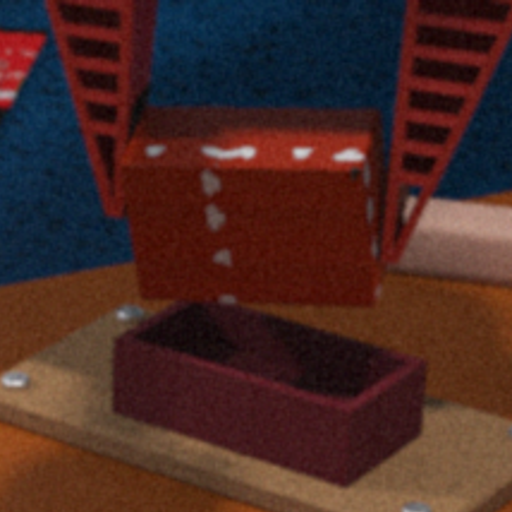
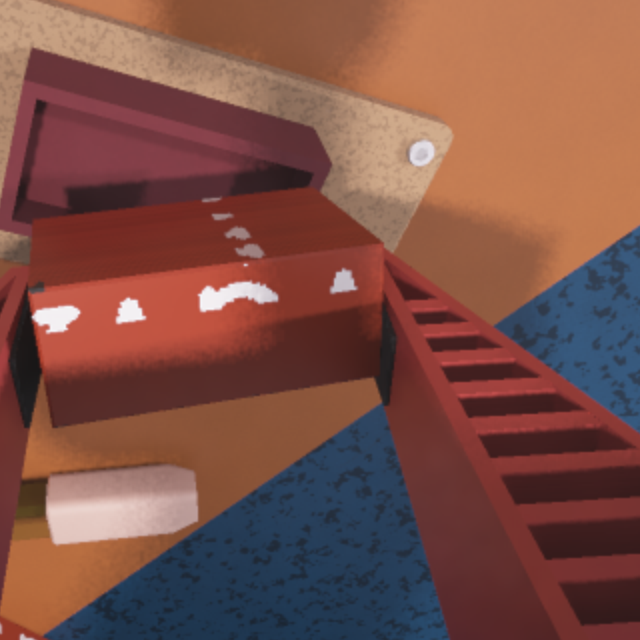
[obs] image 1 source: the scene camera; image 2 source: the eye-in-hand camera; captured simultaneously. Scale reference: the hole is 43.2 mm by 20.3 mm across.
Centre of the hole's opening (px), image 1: (269, 349)
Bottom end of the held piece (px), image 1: (267, 274)
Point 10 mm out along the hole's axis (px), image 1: (271, 295)
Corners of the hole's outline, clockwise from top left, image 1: (131, 337), (197, 298), (409, 361), (346, 404)
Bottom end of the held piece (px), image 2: (181, 259)
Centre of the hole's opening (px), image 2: (163, 196)
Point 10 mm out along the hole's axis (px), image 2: (167, 229)
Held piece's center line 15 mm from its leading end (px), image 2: (199, 296)
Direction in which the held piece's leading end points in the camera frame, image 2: [-0.20, -0.39, 0.90]
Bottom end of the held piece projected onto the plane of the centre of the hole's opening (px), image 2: (176, 218)
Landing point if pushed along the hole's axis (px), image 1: (264, 338)
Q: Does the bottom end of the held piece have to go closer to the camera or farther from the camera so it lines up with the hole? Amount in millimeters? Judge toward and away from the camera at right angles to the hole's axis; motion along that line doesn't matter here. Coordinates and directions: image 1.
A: 4.4 mm closer
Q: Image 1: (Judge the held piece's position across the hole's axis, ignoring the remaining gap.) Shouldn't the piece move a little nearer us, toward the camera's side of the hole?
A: Yes
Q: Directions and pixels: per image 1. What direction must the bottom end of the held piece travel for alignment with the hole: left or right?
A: Right
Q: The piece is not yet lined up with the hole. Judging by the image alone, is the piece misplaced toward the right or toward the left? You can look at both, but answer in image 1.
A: Toward the left
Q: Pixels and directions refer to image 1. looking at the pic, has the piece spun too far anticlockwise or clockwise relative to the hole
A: anticlockwise
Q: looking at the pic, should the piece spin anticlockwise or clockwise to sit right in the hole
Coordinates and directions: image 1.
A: clockwise
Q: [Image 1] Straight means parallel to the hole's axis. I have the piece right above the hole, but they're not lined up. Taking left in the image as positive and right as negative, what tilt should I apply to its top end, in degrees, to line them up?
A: -8°
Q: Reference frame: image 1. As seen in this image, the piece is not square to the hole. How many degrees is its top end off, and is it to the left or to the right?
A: 8 degrees, to the left
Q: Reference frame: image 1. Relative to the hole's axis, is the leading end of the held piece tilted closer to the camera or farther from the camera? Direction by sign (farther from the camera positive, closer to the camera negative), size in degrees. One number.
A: 12
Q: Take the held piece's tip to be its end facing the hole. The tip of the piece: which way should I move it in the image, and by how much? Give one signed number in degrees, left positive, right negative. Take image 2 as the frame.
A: -6°
